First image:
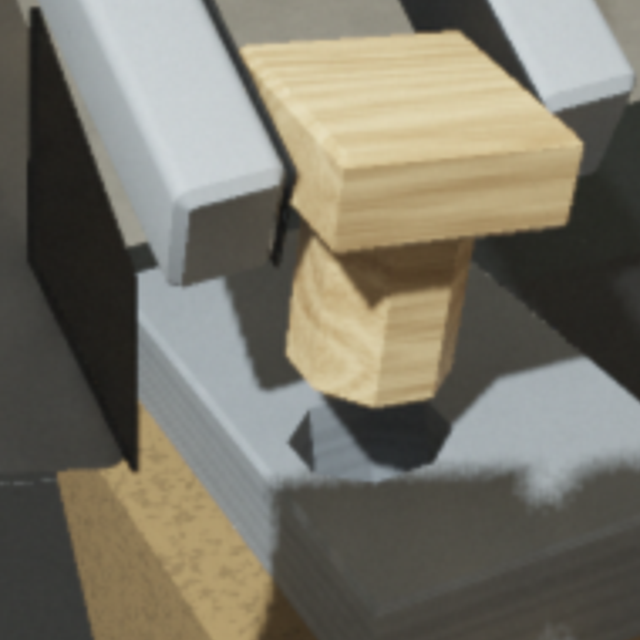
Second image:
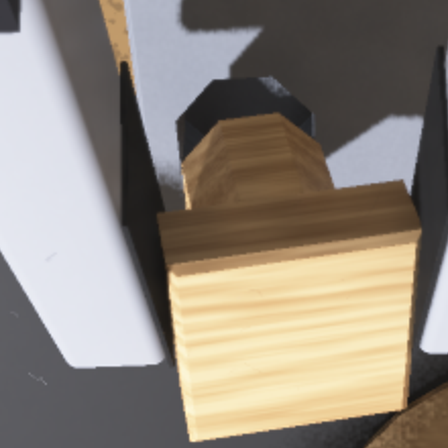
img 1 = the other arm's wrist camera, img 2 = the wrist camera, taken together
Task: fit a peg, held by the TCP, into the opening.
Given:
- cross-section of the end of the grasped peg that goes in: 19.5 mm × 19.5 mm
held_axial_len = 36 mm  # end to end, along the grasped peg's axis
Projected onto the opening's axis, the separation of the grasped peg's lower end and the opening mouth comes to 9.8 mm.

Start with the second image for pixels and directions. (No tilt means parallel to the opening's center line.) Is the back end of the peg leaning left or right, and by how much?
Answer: Right, 10°

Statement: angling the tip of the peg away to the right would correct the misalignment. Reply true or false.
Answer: true

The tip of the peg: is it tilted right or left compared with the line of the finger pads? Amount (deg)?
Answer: 9 deg left

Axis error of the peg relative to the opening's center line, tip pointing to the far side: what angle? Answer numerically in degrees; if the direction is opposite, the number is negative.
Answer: -5

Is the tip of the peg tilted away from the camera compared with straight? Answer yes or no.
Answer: no
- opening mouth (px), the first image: (370, 435)
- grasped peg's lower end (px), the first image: (368, 365)
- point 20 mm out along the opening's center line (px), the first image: (359, 295)
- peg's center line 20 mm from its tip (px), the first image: (389, 219)
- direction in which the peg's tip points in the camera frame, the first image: [-0.12, 0.72, 0.69]
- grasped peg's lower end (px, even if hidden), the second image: (251, 175)
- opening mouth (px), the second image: (246, 145)
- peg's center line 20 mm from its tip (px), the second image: (276, 266)
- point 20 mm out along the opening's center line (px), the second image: (245, 219)
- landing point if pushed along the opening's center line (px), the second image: (251, 141)
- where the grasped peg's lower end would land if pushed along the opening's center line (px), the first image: (373, 431)
